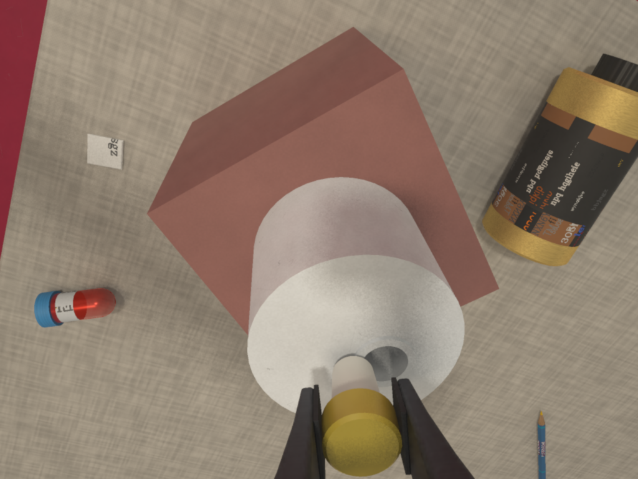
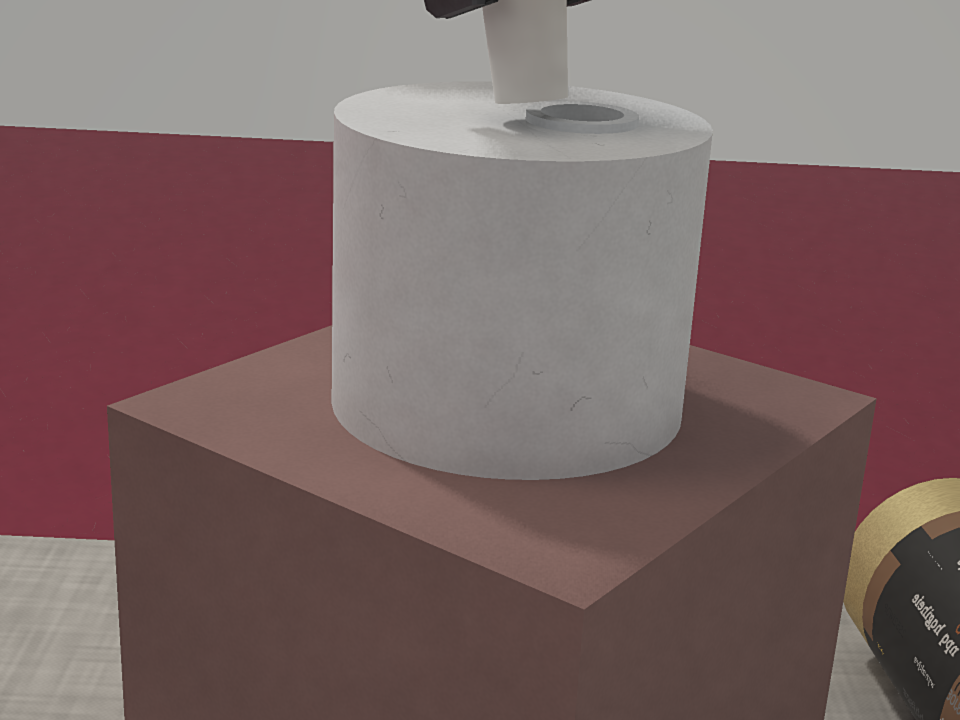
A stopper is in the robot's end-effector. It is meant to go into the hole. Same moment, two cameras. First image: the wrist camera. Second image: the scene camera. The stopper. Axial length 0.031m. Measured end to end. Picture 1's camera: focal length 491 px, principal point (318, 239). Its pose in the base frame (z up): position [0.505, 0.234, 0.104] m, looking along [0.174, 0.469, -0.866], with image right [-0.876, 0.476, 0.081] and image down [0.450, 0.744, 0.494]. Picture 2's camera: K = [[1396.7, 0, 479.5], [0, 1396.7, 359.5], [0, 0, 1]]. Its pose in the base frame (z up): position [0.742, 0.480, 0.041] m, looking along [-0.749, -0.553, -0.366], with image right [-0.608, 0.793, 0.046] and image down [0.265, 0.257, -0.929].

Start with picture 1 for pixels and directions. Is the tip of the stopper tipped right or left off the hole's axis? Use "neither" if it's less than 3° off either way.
neither

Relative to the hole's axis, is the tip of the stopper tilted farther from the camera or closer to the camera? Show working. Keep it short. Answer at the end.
Tip at (352, 373)
30 mm back along its center line: (362, 444)
If it were straight, that would be at (369, 459)
The difference has a component of 13.7 px closer to the camera
At about 2.54 px/mm, that's 13.7 / 2.54 = 5.4 mm
Its rear end leans asin(5.4 / 30) = 10° that way, so its tip points farther from the camera
Final answer: Farther
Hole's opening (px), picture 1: (384, 364)
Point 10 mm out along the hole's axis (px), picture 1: (391, 388)
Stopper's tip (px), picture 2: (531, 99)
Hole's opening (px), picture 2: (582, 112)
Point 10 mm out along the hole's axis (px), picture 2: (586, 56)
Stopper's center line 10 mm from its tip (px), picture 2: (527, 41)
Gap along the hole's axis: 2.7 mm
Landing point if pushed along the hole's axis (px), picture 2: (530, 115)
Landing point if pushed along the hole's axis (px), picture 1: (351, 367)

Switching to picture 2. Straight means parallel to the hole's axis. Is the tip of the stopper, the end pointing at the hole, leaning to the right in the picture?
Yes

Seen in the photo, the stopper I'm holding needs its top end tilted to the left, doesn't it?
No

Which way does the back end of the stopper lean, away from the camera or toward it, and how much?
Away from the camera, 7 degrees.

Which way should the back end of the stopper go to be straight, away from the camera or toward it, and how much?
Toward the camera, 7 degrees.
